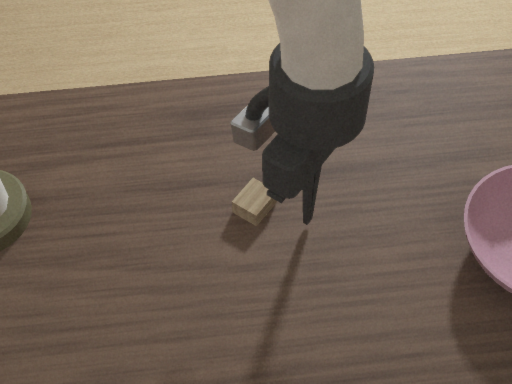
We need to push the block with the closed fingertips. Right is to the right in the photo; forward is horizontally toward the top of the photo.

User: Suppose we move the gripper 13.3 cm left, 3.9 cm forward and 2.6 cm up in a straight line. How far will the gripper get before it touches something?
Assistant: About 3.9 cm
